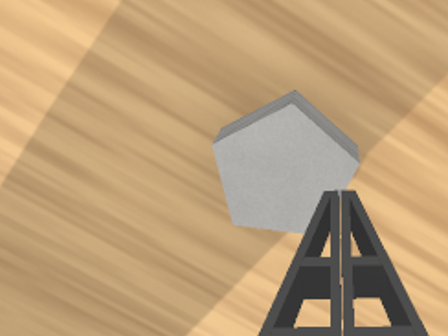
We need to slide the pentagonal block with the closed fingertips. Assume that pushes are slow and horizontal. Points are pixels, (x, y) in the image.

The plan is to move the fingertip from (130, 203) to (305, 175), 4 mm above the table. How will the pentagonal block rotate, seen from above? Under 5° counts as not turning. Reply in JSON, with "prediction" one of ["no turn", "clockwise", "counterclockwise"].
{"prediction": "counterclockwise"}

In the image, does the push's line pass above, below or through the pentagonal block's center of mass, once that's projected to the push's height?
Below it

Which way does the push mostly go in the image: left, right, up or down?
right
